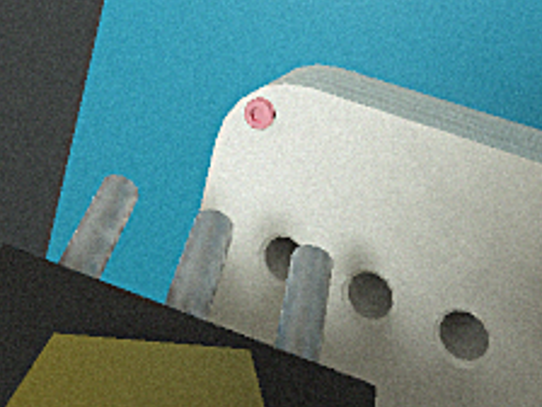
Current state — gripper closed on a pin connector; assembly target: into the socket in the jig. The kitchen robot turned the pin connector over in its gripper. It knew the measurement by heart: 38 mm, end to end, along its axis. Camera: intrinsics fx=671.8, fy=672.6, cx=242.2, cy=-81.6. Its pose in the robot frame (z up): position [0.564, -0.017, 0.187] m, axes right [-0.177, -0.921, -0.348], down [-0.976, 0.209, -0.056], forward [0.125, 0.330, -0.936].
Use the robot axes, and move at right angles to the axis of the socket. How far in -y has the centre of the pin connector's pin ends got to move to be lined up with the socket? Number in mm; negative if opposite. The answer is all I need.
12.7

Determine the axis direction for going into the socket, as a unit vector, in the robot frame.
[0.00, 0.00, -1.00]

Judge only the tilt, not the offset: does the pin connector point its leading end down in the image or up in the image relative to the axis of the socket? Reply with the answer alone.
up

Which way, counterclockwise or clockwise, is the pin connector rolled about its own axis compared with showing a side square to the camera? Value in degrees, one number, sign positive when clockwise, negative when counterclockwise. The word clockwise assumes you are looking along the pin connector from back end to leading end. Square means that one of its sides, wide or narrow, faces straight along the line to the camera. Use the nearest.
-2

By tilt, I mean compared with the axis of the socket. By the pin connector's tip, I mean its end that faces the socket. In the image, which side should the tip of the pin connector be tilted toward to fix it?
Right

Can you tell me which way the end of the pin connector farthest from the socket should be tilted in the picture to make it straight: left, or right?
Left
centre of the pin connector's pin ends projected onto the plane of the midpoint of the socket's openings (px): (257, 183)
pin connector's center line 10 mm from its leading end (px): (189, 301)

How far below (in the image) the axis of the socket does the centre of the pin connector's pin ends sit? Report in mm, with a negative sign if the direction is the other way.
-12.8

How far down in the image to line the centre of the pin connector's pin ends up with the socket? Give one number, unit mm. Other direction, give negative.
12.8
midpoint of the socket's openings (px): (369, 298)
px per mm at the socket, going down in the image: 7.9
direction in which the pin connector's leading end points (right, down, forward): [0.23, -0.40, 0.89]

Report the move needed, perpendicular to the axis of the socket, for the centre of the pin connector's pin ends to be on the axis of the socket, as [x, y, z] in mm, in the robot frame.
[-15.5, -12.7, 0.0]

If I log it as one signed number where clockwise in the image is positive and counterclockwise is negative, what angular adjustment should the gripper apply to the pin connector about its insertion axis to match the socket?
-7°

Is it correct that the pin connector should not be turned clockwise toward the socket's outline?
Yes
